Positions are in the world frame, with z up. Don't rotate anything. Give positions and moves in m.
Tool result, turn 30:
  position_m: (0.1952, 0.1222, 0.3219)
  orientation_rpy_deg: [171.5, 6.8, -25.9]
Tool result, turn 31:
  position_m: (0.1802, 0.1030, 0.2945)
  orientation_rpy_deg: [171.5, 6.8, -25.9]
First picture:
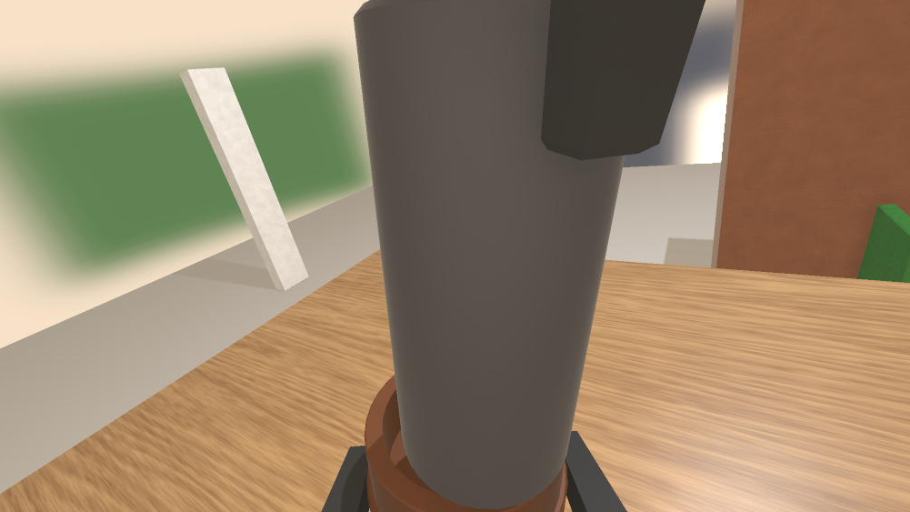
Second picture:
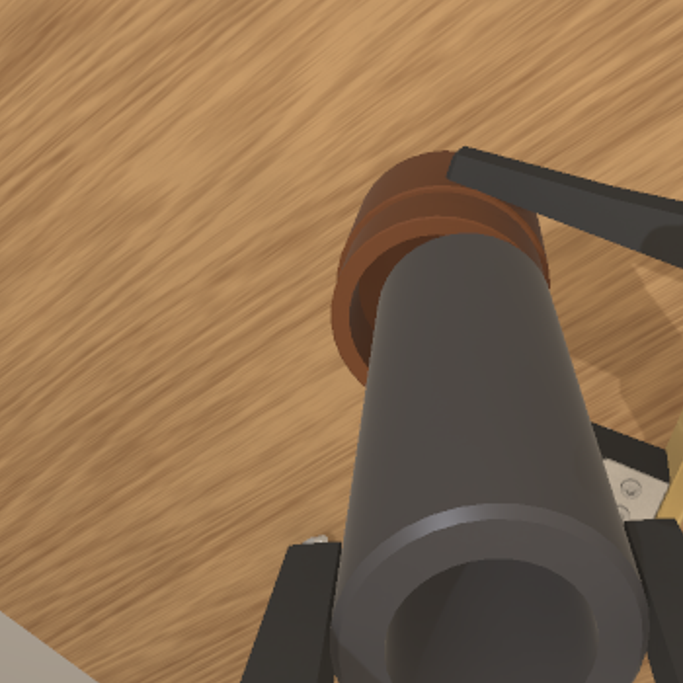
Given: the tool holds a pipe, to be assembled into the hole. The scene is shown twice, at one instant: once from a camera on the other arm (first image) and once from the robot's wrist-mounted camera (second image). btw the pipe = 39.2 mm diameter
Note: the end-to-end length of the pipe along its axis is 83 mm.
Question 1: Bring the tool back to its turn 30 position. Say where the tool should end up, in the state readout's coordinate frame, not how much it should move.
(0.1952, 0.1222, 0.3219)

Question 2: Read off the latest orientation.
[171.5, 6.8, -25.9]
